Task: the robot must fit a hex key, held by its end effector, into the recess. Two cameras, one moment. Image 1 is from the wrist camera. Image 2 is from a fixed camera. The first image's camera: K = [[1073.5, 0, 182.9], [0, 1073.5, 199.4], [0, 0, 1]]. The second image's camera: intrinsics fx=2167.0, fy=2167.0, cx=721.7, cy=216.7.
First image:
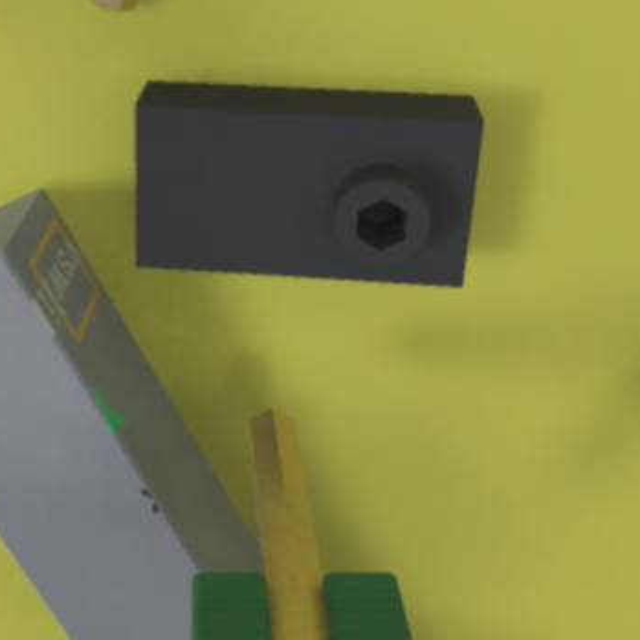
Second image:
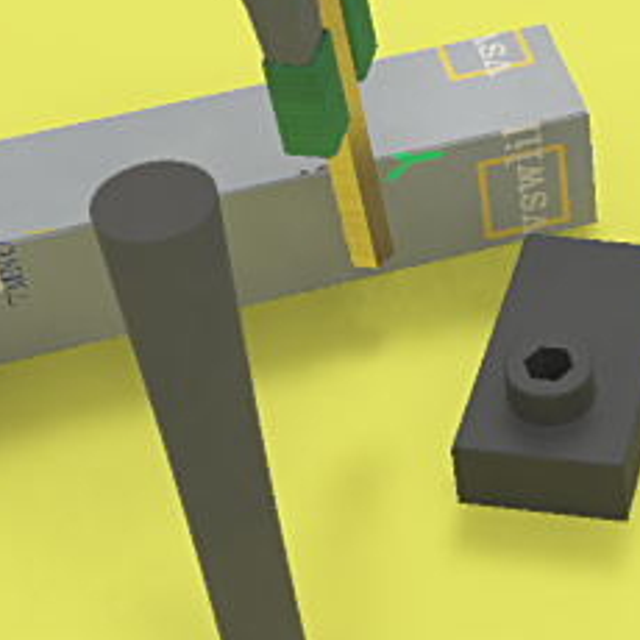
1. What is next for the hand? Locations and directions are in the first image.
Tilt the hex key's rear end 7° to the left, pivoting on its leading end. Shift the hex key 16.9 mm to the right and 32.0 mm toward the viewer. Then slide it straight in.
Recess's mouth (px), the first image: [382, 225]
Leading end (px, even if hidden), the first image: [271, 428]
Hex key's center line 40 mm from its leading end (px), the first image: [296, 618]
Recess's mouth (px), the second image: [548, 363]
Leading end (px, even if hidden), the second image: [371, 253]
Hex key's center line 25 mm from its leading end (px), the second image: [346, 147]
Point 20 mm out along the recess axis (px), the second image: [539, 271]
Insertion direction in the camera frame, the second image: [0.02, 0.76, 0.65]
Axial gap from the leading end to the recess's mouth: 6.5 mm
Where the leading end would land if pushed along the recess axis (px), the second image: [376, 282]
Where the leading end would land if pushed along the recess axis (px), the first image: [273, 404]
